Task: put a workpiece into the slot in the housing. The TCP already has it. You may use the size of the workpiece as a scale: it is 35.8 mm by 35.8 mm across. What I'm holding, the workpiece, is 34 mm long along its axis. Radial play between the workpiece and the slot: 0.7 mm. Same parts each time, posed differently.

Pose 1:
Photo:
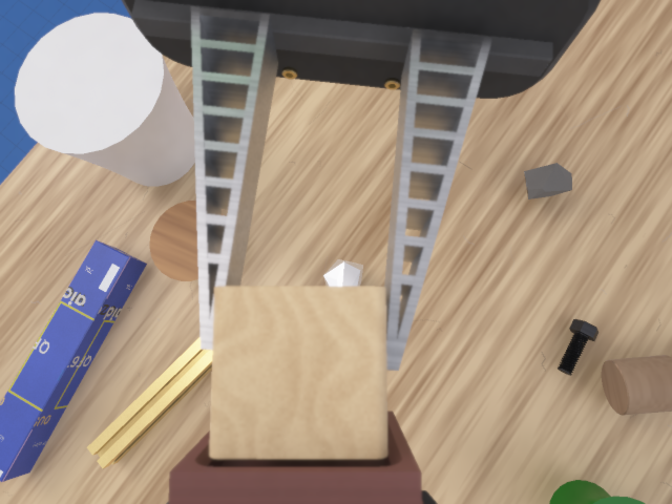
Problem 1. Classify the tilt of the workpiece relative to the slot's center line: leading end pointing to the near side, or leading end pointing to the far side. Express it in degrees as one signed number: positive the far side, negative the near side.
0

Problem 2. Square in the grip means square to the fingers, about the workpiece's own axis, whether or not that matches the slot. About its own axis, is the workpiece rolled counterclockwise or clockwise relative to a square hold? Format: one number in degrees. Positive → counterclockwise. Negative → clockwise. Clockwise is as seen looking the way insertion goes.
0

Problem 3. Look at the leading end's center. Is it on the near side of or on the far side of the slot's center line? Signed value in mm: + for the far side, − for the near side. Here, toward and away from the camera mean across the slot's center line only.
0.1

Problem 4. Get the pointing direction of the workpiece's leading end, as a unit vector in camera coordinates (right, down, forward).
[0.00, 0.99, -0.12]

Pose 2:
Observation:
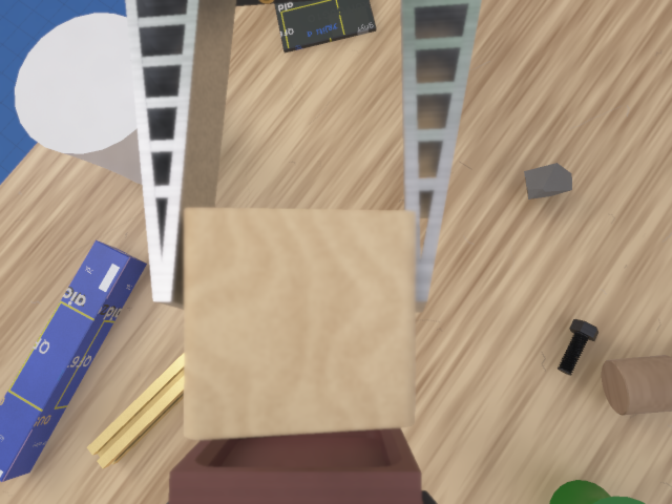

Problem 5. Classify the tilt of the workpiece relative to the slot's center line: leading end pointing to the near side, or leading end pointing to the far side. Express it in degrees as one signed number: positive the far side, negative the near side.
6

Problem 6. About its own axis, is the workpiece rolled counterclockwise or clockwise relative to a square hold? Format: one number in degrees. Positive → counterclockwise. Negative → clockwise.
16

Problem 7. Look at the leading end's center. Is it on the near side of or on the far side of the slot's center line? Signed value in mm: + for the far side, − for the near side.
-22.9

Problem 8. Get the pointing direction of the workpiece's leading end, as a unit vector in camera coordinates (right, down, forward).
[0.00, 1.00, 0.00]
